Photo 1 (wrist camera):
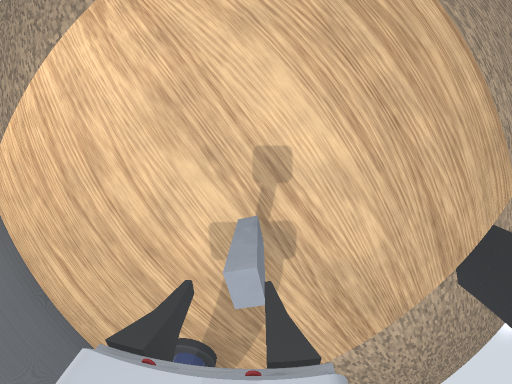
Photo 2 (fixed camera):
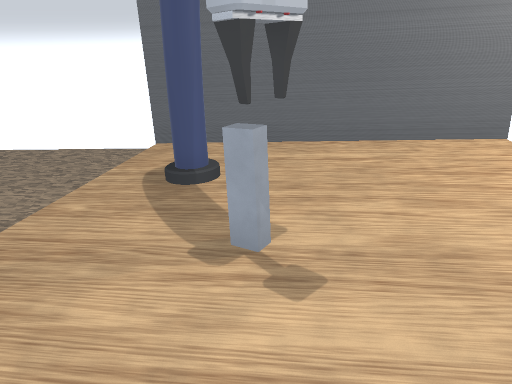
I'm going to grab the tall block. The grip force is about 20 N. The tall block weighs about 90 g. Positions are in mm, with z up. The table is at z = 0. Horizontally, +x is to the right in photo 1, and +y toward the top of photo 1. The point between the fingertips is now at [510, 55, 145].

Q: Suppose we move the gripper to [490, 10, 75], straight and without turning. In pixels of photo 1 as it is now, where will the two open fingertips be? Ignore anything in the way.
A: [197, 282] and [241, 283]

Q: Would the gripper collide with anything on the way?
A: Yes

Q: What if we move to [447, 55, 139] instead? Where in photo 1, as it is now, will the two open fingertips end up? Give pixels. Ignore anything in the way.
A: [114, 270] and [166, 276]

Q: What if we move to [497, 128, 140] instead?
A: [162, 163] and [240, 159]

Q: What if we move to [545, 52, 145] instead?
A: [251, 292] and [322, 289]

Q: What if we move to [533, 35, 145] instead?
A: [232, 312] and [300, 310]
